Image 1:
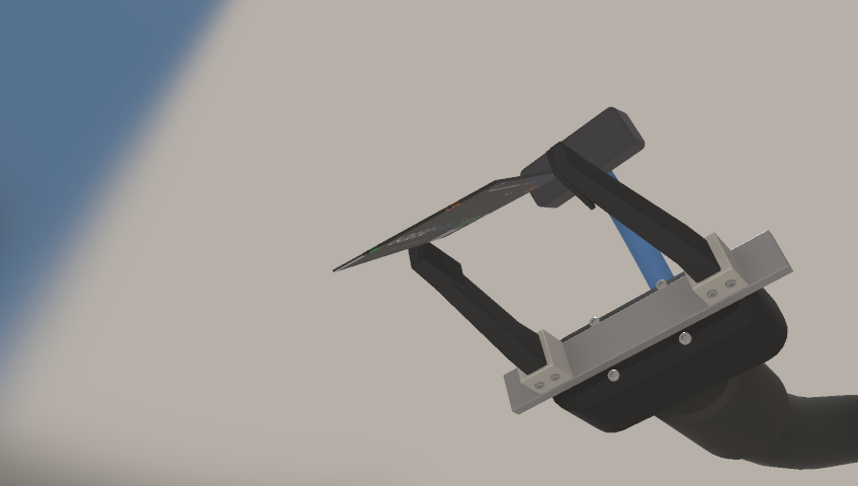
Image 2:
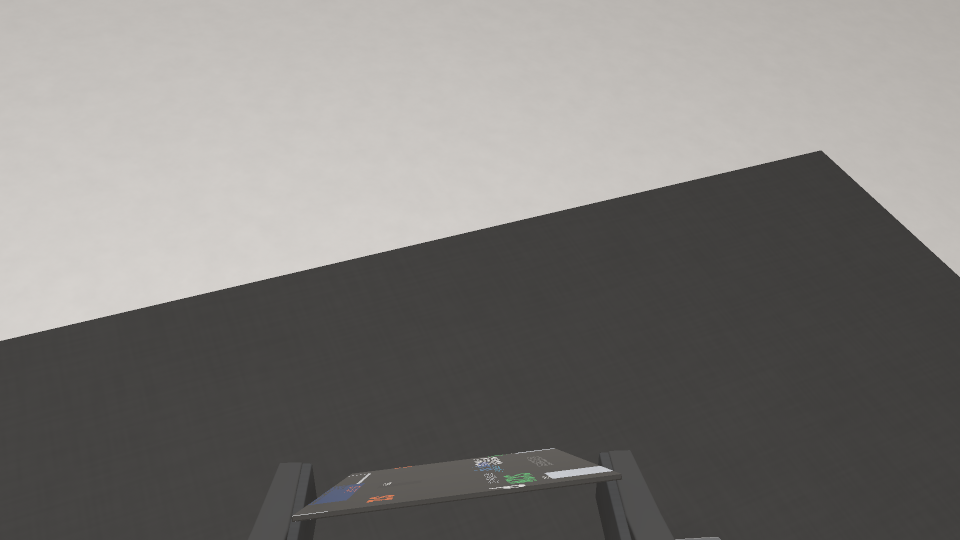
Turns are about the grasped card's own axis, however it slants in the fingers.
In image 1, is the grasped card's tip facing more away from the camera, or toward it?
Toward
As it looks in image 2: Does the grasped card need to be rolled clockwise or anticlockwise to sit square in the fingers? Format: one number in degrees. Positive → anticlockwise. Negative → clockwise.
-5
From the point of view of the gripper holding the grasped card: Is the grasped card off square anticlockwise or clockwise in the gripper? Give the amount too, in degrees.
5 degrees anticlockwise
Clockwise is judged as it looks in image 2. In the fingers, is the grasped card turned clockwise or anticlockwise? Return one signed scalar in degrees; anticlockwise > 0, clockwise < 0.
5
